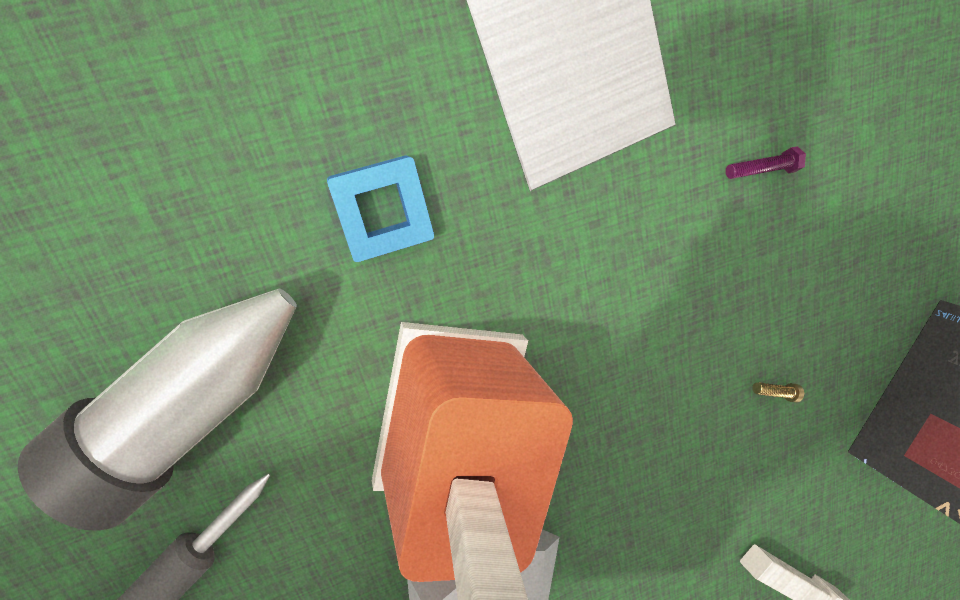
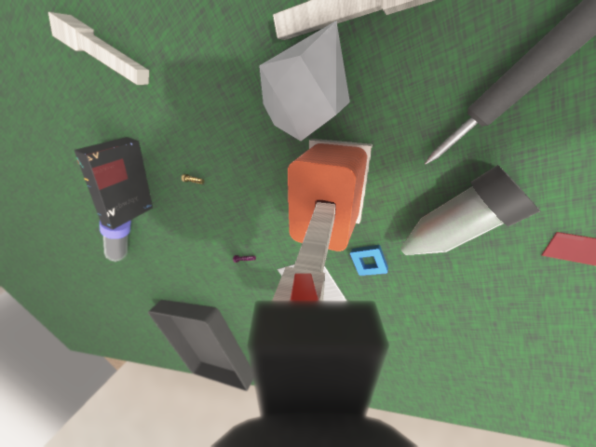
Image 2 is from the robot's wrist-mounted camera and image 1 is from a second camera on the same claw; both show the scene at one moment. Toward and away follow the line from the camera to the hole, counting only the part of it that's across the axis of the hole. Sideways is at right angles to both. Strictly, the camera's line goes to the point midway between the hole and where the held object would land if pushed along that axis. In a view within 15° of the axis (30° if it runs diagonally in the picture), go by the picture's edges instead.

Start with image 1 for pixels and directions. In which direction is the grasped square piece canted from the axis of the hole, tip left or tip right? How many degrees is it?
6° right

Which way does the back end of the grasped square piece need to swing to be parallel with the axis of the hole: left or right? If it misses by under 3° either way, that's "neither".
right

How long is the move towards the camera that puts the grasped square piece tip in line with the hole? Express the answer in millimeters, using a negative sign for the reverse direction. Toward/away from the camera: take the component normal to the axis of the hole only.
-0.5

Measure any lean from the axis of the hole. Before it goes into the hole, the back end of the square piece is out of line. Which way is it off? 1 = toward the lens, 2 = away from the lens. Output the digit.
1

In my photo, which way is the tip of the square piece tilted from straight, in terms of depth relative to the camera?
Away from the camera
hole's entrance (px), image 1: [471, 496]
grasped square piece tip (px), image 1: [470, 499]
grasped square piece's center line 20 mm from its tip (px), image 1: [481, 553]
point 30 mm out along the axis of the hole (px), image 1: [509, 587]
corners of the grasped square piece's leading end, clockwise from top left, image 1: [453, 478], [495, 482], [486, 519], [444, 515]
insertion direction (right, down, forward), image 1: [-0.28, -0.32, 0.90]
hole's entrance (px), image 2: [325, 210]
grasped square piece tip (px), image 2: [325, 211]
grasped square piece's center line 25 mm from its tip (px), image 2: [318, 236]
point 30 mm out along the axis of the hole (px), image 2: [307, 237]
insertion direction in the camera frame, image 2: [0.37, -0.50, 0.78]
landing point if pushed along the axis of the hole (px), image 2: [326, 210]
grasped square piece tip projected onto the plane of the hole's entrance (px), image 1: [468, 496]
